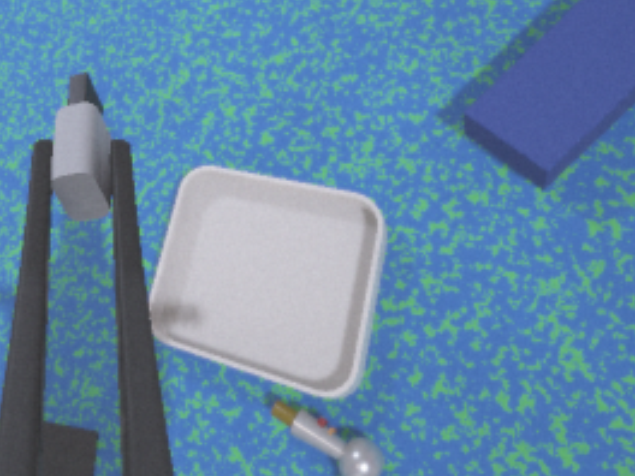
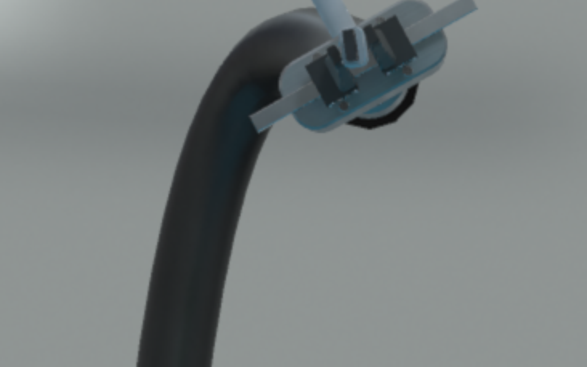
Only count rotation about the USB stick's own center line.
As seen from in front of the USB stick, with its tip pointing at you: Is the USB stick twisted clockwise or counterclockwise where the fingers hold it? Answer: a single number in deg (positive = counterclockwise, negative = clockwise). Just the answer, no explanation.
-20

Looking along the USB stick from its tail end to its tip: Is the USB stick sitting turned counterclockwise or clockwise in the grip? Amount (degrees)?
20° counterclockwise
